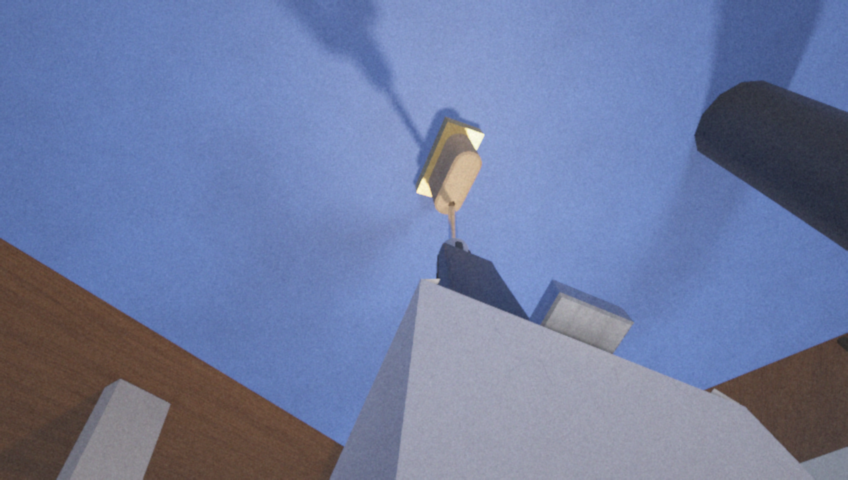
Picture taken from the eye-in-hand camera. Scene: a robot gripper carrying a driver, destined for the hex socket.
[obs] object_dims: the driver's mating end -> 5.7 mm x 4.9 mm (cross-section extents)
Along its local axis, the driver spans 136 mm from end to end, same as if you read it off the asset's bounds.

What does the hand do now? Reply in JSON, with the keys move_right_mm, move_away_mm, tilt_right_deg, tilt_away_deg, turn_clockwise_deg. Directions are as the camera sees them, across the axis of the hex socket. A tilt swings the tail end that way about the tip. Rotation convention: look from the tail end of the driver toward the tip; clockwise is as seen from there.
{"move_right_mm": 1.4, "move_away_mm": 1.2, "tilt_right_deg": 4, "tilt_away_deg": 20, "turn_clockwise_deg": -1}
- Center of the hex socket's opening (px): (451, 204)
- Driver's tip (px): (451, 209)
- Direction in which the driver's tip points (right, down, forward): [0.05, -0.33, 0.94]
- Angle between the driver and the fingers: 0°
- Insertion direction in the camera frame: [-0.14, -0.60, 0.79]
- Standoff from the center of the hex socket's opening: 7.6 mm
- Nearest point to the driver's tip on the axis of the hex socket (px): (453, 209)
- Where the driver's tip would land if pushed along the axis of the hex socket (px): (449, 203)
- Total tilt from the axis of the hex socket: 21°
